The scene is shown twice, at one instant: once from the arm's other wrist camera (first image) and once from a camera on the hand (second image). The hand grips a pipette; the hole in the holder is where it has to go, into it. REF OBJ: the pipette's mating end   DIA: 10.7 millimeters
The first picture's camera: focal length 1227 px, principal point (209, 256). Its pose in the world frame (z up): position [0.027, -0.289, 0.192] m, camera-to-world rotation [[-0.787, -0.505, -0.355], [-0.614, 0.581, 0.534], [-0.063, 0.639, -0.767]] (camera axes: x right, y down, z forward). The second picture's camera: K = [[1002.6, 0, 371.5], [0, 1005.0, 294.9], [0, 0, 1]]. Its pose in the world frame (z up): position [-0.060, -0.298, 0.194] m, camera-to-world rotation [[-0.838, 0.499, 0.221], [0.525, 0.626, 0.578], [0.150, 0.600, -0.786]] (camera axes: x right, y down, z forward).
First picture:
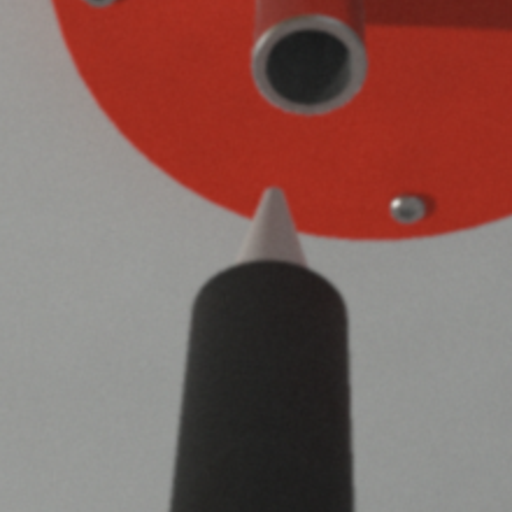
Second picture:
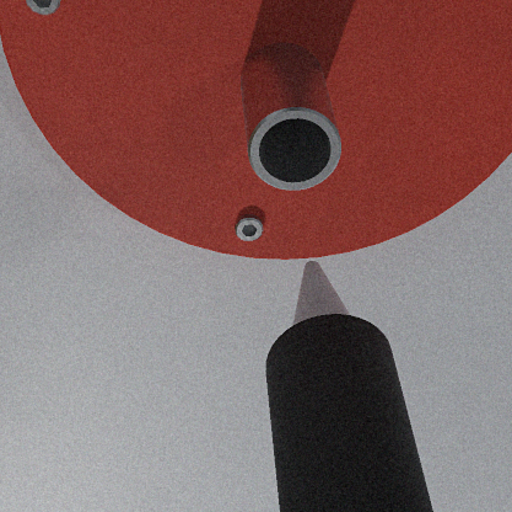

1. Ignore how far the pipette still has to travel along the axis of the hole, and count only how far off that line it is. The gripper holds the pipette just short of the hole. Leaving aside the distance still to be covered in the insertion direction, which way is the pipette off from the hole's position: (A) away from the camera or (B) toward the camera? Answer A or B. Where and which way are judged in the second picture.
A
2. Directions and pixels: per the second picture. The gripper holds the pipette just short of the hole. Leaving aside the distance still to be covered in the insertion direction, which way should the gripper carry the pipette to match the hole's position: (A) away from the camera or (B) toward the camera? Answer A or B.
B
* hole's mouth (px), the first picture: (309, 67)
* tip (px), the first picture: (274, 195)
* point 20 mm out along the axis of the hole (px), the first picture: (309, 157)
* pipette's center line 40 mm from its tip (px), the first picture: (263, 465)
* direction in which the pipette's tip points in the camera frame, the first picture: [0.06, -0.64, 0.77]
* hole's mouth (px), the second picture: (295, 151)
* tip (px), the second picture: (312, 266)
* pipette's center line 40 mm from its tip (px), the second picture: (349, 478)
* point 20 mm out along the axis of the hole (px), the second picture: (307, 219)
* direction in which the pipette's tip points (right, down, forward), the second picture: [-0.15, -0.60, 0.79]
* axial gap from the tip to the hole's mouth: 0.0259 m
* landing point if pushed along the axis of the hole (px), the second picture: (295, 173)
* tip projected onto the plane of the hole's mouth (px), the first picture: (278, 75)
